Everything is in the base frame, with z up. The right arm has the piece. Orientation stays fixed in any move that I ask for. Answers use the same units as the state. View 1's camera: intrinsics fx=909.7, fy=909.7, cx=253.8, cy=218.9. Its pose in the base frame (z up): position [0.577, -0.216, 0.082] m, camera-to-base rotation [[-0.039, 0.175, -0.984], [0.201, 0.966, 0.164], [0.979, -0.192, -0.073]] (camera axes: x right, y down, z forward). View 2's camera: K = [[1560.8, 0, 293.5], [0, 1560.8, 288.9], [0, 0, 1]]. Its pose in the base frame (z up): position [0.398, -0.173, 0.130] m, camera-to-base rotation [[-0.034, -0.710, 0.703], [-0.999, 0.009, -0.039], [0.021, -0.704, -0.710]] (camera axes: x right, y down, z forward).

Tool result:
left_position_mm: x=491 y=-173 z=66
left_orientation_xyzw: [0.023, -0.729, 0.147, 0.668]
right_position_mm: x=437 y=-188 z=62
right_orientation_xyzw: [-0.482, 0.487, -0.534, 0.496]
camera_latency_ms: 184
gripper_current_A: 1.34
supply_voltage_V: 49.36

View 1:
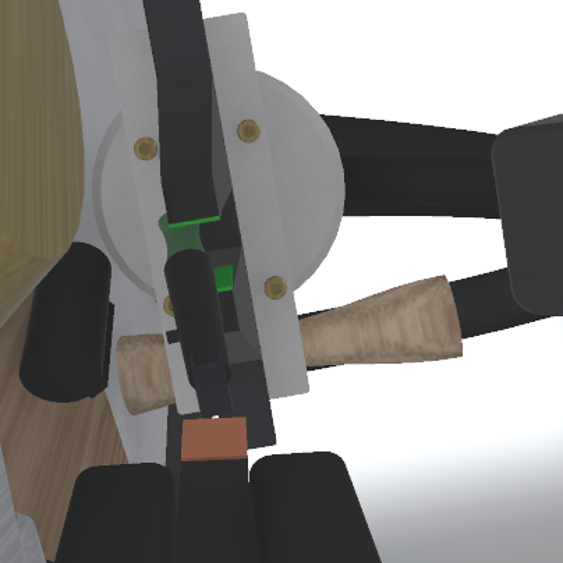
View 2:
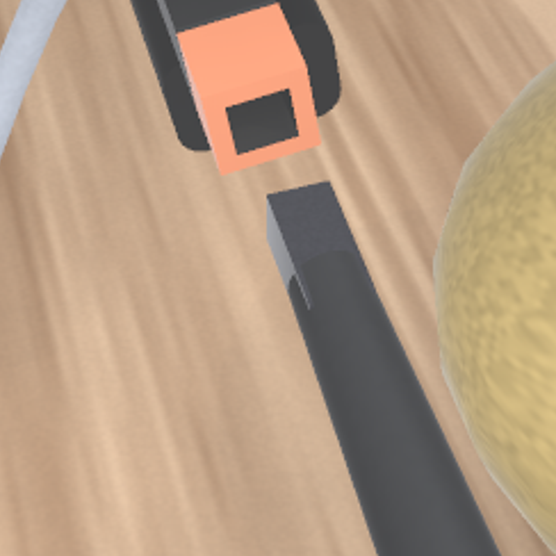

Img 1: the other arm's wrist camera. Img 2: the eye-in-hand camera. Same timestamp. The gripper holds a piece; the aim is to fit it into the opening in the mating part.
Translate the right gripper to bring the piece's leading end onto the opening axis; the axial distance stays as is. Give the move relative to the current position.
x=0 y=0 z=0
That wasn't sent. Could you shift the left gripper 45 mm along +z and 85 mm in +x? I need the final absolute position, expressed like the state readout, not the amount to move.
x=576 y=-173 z=111
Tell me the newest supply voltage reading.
49.36 V
